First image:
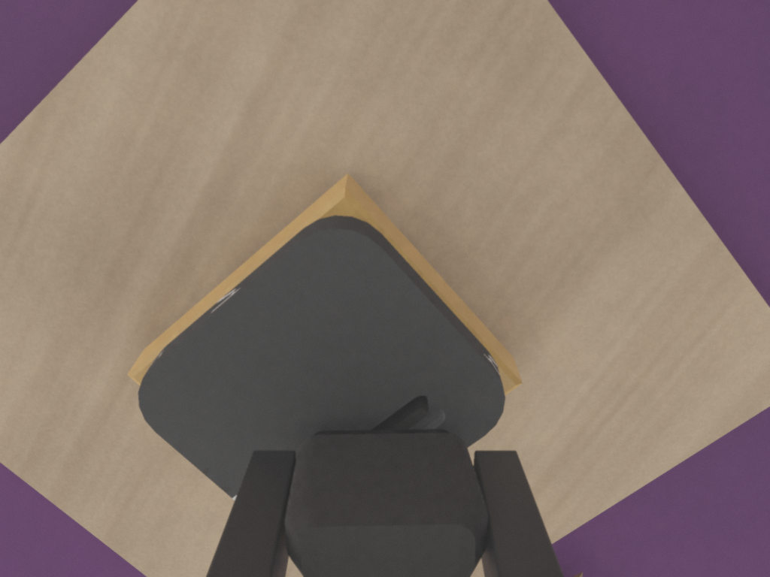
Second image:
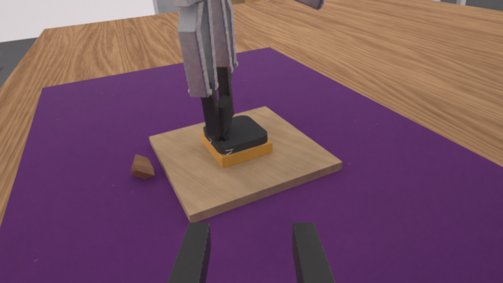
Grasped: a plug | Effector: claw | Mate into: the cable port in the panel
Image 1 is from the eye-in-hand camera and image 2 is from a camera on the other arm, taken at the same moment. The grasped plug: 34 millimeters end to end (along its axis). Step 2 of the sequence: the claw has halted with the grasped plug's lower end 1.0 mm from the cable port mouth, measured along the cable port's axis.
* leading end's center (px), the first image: (382, 447)
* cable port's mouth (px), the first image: (382, 444)
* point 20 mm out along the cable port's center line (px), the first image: (382, 517)
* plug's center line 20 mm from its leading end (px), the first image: (385, 504)
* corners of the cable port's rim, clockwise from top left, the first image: (317, 469), (424, 390), (450, 417), (343, 494)
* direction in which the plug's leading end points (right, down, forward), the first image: [-0.03, -0.23, 0.97]
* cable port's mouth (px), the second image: (221, 134)
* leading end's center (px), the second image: (221, 133)
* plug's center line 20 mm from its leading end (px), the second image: (222, 115)
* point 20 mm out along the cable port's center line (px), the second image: (219, 115)
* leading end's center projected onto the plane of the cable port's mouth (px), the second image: (221, 134)
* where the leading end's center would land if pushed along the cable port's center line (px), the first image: (382, 444)
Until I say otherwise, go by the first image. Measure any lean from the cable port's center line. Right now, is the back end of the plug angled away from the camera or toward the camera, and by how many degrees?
Toward the camera, 9.2 degrees
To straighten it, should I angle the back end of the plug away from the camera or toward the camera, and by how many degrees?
Away from the camera, 9.2 degrees
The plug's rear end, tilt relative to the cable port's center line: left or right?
right
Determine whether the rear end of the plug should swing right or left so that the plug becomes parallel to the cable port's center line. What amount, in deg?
left, 1.7 degrees
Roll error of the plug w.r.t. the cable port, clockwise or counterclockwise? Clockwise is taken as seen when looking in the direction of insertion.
clockwise
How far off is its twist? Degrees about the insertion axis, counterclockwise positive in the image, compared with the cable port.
-40.8
